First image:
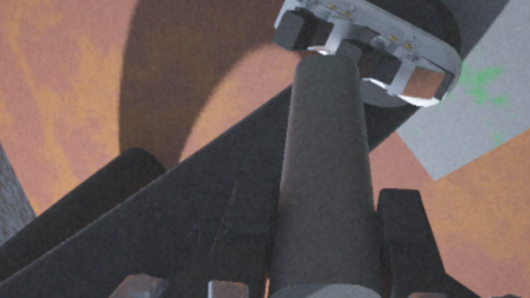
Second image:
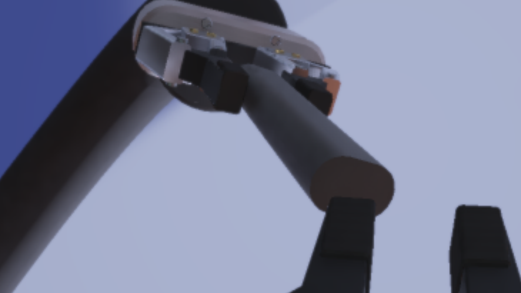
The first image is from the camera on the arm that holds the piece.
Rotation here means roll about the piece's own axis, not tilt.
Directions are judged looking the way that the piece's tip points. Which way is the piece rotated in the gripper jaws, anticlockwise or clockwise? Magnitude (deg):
Anticlockwise, 5°
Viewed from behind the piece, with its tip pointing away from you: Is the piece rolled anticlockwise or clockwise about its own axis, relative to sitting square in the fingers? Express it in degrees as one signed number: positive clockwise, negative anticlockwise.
-5
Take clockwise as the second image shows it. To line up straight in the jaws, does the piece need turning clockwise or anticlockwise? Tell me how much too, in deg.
Anticlockwise, 5°
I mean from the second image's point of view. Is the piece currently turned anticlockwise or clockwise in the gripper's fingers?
Clockwise
